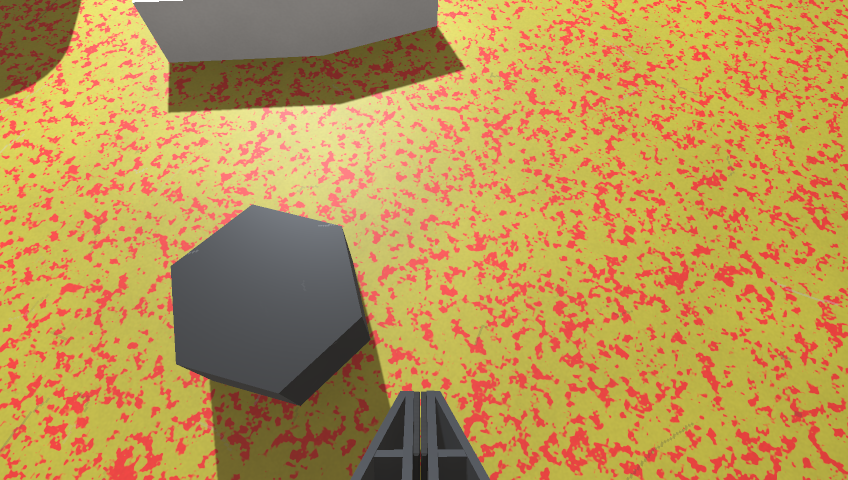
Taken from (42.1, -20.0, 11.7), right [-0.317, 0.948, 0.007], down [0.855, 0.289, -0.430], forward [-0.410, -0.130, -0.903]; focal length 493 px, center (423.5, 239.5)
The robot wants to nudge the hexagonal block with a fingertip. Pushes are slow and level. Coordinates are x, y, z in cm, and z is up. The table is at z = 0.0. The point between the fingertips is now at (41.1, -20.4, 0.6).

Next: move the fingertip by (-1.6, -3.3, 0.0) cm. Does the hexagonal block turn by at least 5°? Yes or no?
Yes

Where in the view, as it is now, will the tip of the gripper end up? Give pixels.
(311, 301)
